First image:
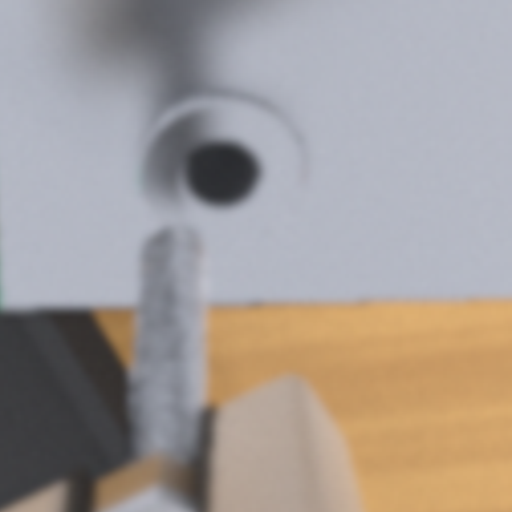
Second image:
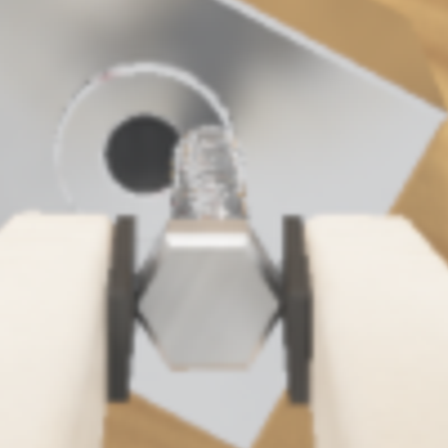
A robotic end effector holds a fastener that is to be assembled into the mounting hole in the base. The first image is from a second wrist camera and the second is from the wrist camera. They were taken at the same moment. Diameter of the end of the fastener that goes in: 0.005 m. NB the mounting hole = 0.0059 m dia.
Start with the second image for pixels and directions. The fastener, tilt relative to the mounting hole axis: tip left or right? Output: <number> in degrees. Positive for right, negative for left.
0

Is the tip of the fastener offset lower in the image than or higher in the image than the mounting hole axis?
higher

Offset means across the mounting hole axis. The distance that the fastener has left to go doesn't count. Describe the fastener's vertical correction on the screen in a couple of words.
Move it down
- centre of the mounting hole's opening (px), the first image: [221, 176]
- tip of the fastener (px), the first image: [174, 249]
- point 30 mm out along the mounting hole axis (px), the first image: [218, 395]
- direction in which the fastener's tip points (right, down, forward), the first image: [-0.02, -0.41, 0.91]
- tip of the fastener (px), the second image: [209, 159]
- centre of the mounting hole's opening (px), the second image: [144, 156]
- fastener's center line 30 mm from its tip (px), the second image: [208, 273]
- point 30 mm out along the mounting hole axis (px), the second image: [132, 266]
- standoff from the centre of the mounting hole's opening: 5.5 mm
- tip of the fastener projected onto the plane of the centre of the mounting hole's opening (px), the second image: [209, 141]
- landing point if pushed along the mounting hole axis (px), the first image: [176, 212]

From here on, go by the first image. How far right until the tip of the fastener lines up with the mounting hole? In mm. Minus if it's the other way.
3.3

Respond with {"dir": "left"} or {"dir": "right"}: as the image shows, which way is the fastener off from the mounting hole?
{"dir": "left"}
